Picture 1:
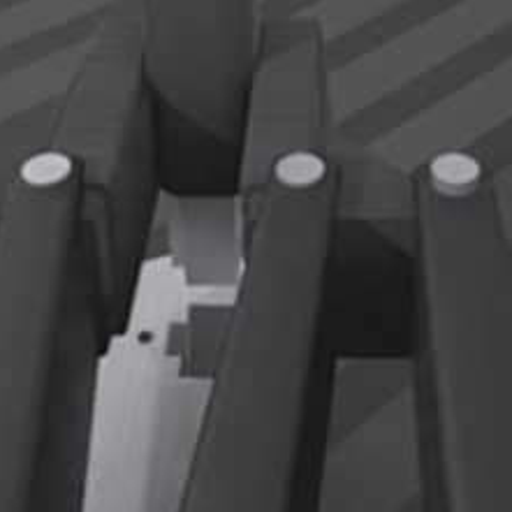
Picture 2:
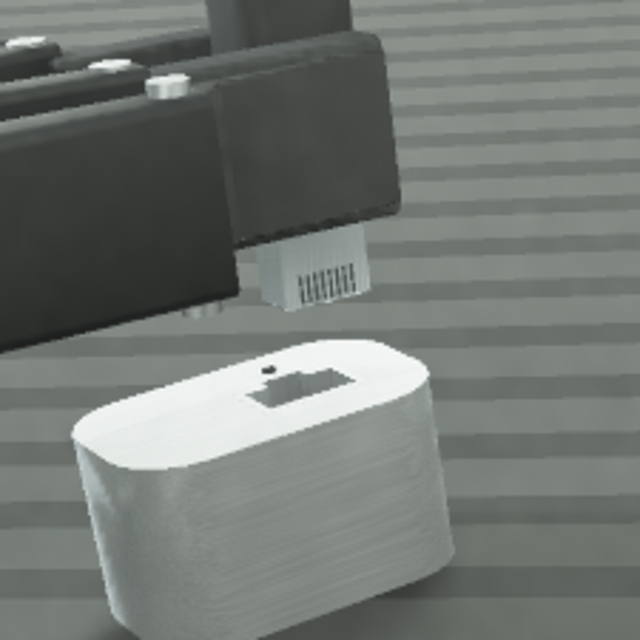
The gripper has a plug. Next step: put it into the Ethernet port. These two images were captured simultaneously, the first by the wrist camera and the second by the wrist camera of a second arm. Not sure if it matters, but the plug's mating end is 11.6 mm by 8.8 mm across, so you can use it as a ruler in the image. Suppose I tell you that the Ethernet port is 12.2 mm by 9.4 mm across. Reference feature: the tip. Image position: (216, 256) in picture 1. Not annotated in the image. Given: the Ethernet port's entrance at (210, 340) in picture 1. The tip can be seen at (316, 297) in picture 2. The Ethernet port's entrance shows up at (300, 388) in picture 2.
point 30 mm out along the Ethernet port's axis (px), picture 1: (208, 160)
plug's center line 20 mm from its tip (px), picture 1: (209, 127)
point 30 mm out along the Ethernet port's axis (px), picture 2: (260, 152)
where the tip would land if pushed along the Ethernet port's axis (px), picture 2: (330, 380)
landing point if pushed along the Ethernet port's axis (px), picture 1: (217, 316)
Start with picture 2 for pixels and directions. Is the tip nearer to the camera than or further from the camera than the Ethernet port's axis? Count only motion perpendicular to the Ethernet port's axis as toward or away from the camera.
further
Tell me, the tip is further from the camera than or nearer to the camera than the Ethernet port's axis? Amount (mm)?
1.3 mm further
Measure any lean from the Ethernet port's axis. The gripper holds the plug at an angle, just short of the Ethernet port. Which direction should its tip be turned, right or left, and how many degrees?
Right, 2 degrees
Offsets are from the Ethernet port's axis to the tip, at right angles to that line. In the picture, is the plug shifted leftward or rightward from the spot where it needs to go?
It's shifted rightward.
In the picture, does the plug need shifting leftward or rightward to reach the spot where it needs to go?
It needs shifting leftward.
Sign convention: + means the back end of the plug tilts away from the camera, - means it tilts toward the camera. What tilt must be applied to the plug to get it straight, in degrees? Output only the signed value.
-4
